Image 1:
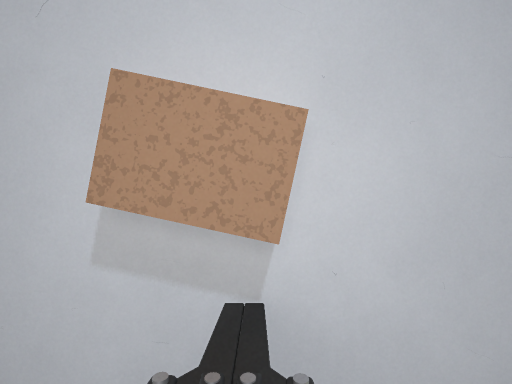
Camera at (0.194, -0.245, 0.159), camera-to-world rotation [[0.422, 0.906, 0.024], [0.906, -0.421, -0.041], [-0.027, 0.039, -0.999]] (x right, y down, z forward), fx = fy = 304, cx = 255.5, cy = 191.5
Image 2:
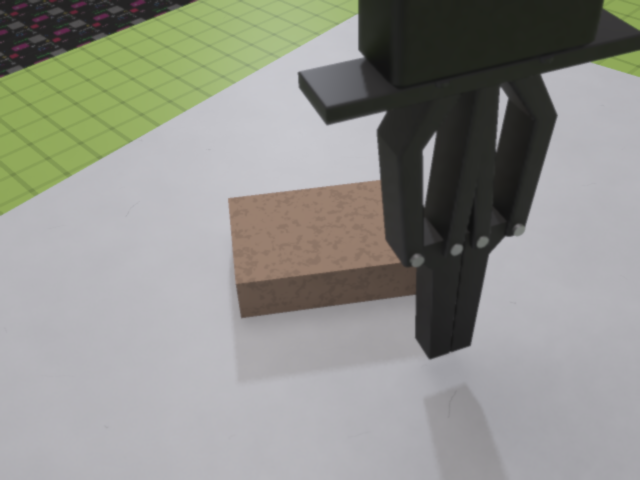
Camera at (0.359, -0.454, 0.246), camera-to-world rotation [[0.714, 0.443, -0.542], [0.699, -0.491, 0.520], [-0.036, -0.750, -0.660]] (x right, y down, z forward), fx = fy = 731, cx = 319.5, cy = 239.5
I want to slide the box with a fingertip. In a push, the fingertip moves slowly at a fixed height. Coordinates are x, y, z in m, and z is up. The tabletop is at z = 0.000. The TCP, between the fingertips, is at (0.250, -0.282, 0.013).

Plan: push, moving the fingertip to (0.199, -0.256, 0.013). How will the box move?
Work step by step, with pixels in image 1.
The push goes from (244, 316) to (248, 199).
In image 1, it goes mostly up.
The center of mass is at (200, 158).
The push's line passes right of the center of mass.
Pushing up, right of the center of mass, turns it counterclockwise.
Answer: It slides, and turns counterclockwise by about 20° (seen from above).

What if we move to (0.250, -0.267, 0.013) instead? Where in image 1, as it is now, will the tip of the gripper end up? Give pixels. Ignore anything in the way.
(272, 304)
